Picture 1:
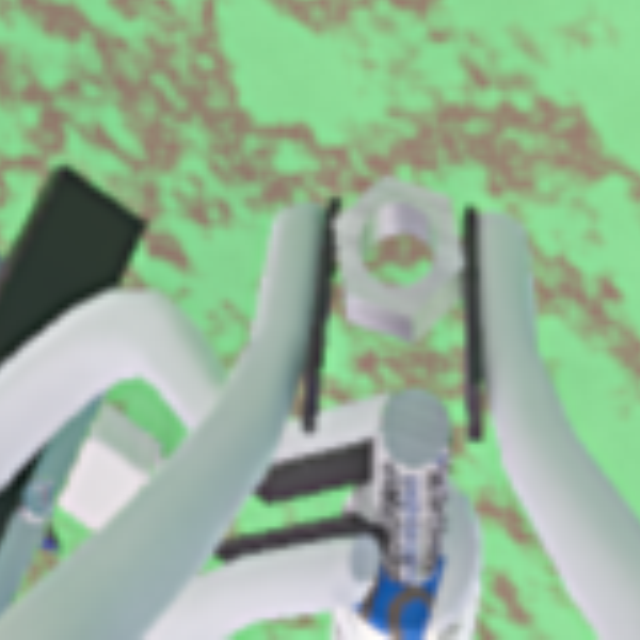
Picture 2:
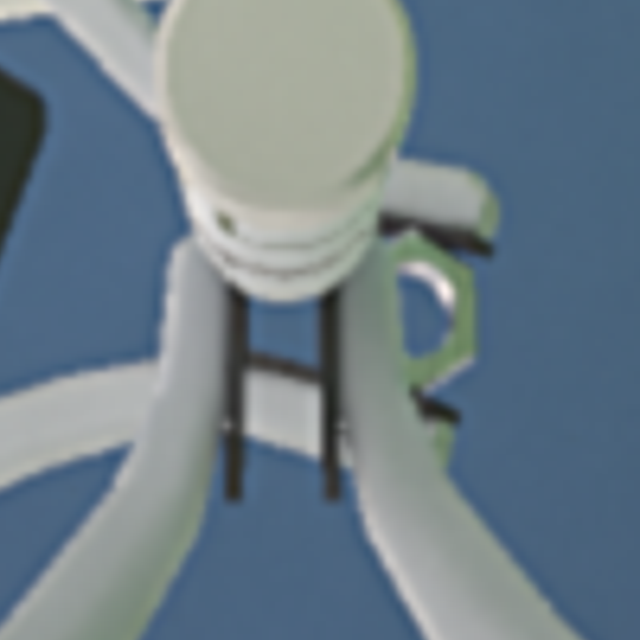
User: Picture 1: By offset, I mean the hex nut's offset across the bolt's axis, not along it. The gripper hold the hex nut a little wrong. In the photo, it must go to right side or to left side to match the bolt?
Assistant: Right side
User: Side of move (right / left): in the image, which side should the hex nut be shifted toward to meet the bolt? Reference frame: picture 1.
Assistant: Right
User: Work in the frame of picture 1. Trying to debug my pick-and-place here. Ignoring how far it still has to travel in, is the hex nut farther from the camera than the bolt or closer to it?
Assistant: Farther
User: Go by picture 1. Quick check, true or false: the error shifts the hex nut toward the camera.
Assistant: False
